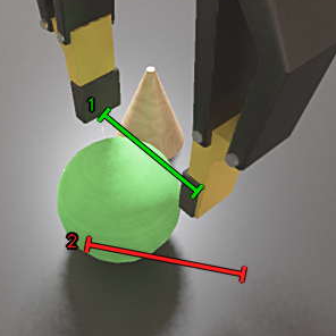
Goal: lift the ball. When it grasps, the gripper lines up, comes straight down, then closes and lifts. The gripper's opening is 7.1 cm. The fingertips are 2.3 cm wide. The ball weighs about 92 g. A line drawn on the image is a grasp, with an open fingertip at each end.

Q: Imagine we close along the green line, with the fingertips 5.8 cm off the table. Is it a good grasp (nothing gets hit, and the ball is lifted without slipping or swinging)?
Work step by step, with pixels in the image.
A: Open fingertips: (104, 114) and (197, 191)
Way in: clear.
The fingers overlap it by 0.7 cm from their tips.
They meet a corner or a slope.
That's too steep for friction to hold.
Answer: No
